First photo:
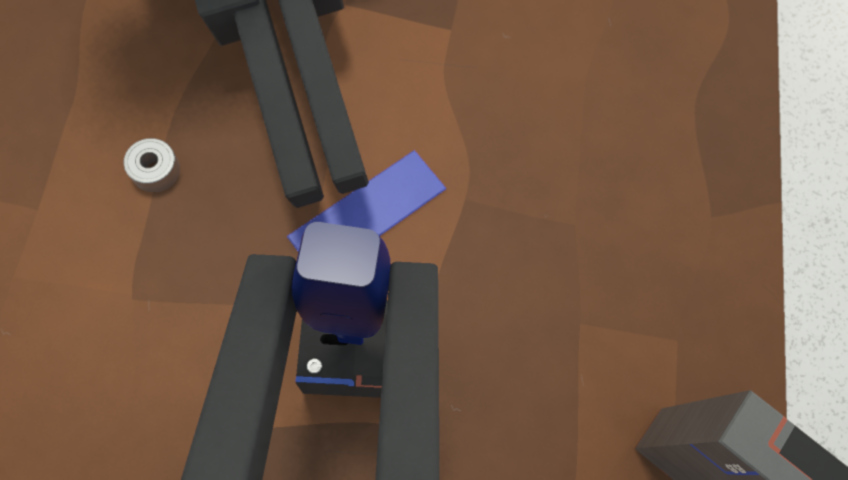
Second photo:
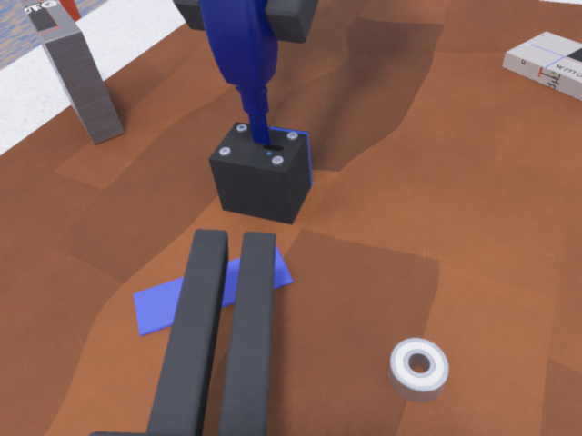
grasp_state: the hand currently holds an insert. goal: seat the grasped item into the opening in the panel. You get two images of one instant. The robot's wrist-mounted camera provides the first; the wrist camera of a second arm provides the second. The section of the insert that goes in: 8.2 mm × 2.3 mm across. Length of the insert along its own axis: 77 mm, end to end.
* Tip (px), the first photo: (350, 340)
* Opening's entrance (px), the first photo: (334, 339)
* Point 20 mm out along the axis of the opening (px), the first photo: (332, 327)
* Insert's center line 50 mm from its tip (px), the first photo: (344, 292)
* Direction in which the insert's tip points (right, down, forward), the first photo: [-0.07, 0.38, 0.92]
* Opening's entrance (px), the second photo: (273, 147)
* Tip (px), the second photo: (261, 141)
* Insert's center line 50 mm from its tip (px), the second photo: (242, 31)
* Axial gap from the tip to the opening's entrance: 1.9 mm
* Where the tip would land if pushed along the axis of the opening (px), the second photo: (262, 145)
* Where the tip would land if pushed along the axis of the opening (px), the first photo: (350, 341)
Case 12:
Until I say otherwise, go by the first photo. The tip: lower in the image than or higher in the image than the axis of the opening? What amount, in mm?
Lower, 0.4 mm
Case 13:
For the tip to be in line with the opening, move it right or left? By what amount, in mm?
Left, 5.2 mm
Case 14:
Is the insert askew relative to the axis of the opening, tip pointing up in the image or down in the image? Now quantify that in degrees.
Down, 3.5°
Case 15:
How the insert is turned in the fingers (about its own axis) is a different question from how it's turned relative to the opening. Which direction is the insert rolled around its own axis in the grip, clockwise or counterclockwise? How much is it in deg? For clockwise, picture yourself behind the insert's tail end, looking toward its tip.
Clockwise, 5.4°
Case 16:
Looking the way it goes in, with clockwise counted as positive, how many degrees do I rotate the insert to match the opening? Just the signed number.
-5.4
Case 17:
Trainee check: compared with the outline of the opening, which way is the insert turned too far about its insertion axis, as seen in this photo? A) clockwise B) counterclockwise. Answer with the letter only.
A
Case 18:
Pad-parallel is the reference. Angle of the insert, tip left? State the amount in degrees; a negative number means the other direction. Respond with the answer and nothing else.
1.0
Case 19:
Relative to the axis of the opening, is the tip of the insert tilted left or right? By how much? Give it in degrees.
Right, 1.4°
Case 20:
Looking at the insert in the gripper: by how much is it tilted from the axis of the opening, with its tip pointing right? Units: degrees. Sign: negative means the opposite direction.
1.4
